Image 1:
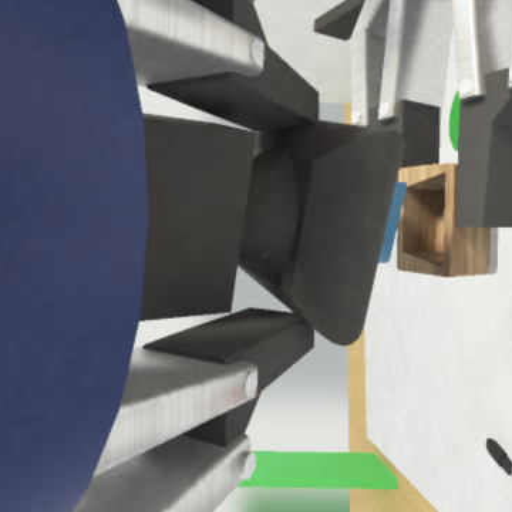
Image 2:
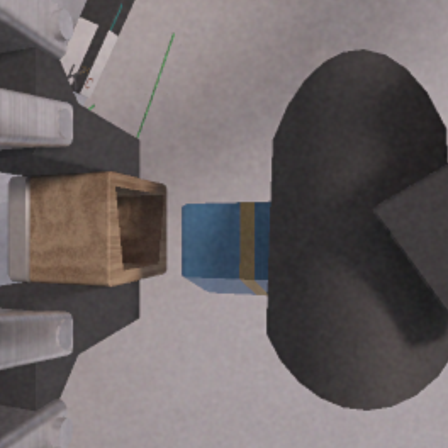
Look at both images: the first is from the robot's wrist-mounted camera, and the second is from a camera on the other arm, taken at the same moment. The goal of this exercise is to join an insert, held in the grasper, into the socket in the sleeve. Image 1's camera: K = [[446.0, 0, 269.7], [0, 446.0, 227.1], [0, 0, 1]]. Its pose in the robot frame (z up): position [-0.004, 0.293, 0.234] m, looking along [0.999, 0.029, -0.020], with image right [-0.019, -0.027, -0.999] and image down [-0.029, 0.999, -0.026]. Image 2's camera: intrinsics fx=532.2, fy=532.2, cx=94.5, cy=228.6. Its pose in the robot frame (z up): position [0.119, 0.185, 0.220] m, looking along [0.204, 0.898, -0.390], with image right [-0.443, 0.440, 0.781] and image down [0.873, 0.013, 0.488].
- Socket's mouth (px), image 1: (422, 219)
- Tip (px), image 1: (383, 217)
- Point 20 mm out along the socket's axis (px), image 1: (376, 218)
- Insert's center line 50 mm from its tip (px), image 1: (242, 213)
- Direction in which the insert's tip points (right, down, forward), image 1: [0.86, 0.01, 0.51]
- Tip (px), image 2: (196, 253)
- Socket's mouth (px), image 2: (142, 229)
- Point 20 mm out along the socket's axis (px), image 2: (235, 229)
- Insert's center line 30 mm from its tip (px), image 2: (357, 255)
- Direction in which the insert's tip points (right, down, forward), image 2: [-0.90, 0.01, 0.44]
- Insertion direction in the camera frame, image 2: [-0.90, 0.00, 0.44]
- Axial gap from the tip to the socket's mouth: 12.0 mm
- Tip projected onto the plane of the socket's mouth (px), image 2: (141, 252)
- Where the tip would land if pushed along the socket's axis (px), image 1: (410, 218)
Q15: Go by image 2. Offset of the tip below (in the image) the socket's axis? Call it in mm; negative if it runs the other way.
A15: 5.0
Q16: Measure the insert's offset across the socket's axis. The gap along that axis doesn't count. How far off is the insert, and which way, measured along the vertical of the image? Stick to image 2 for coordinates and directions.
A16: 5.0 mm toward the bottom
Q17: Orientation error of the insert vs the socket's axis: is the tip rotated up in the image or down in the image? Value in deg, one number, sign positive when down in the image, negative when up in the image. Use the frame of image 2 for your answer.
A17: 0
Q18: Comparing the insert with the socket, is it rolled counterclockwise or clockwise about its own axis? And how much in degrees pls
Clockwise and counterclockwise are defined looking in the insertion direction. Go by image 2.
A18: Clockwise, 15°
